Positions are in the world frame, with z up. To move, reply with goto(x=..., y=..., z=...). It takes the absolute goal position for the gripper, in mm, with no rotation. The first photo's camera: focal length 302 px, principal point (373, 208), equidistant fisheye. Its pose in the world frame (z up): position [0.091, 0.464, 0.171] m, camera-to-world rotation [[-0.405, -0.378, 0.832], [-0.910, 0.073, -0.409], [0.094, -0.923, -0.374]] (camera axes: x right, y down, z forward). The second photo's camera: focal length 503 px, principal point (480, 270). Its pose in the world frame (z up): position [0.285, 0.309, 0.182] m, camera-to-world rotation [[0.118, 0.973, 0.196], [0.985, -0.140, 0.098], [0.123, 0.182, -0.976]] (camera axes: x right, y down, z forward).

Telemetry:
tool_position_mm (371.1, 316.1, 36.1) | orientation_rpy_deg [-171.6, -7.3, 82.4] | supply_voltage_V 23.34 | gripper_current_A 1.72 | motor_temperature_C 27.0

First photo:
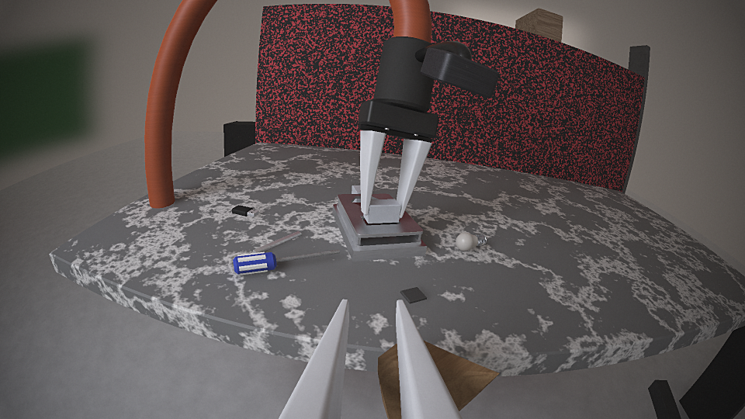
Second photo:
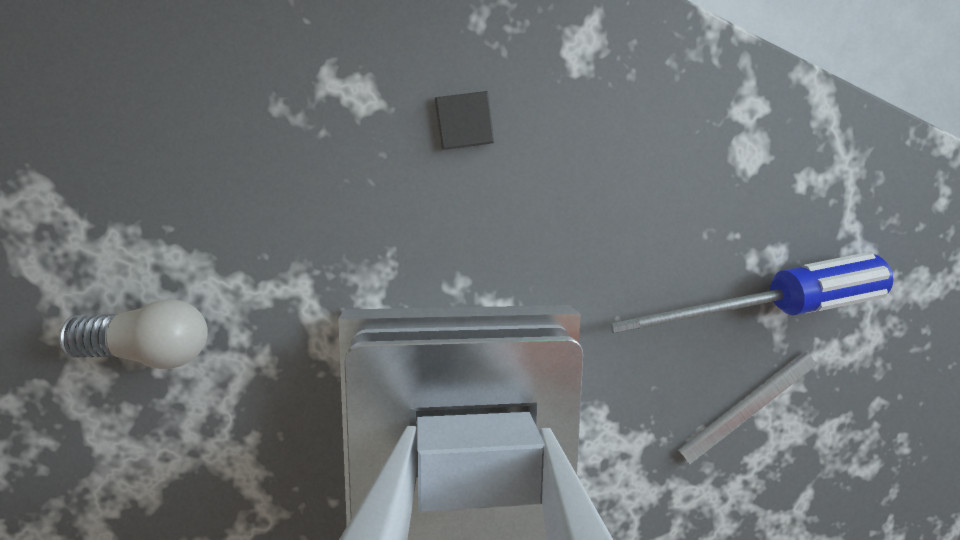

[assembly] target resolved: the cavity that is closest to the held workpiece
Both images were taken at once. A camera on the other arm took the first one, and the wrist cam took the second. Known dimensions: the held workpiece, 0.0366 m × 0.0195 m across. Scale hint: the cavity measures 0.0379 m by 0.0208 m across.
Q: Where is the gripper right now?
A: (371.1, 316.1, 36.1)
